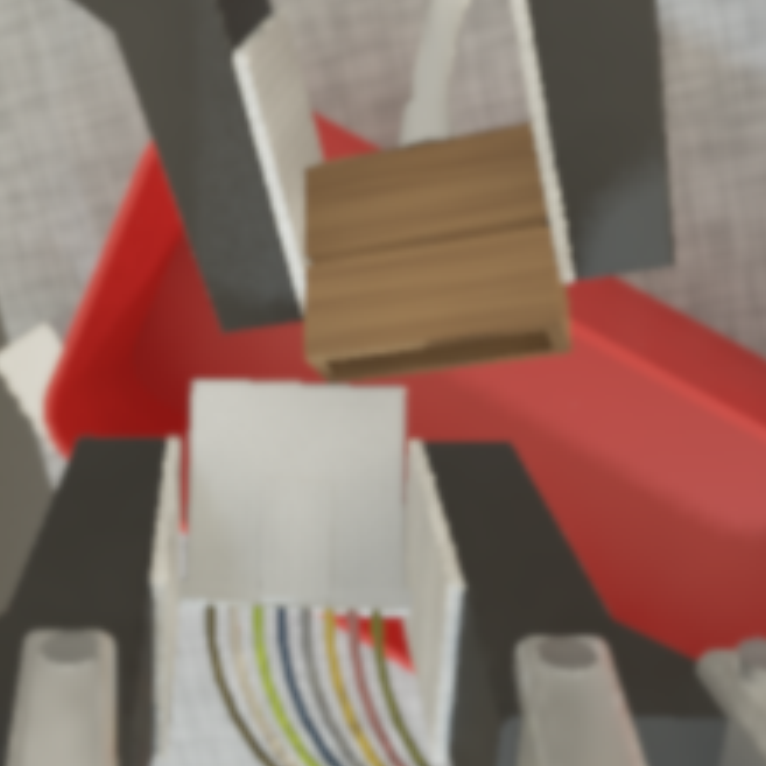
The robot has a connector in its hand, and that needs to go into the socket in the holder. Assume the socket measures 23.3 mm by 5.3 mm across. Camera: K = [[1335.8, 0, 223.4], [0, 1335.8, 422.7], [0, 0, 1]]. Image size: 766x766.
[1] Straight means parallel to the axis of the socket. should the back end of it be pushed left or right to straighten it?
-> right
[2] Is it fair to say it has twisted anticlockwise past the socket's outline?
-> No
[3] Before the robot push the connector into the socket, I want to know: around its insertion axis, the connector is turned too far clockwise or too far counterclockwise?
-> Too far clockwise
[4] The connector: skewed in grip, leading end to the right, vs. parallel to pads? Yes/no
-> yes
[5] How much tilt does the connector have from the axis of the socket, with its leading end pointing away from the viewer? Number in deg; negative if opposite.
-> -3
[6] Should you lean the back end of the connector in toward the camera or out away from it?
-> toward
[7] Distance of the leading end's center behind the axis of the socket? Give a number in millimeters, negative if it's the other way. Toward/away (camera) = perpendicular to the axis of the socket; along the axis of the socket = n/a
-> +7.4
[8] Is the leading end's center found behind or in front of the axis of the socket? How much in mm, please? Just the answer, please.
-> behind, 7.4 mm
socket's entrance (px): (437, 355)
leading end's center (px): (298, 390)
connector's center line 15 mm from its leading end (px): (295, 522)
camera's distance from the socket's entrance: 14.1 cm
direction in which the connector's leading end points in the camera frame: [0.04, -0.96, 0.29]
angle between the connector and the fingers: 49°
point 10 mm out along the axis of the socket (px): (441, 446)
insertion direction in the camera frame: [0.01, -0.94, 0.34]
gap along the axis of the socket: 0.6 mm
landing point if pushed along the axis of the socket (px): (298, 385)
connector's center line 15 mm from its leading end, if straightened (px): (299, 520)
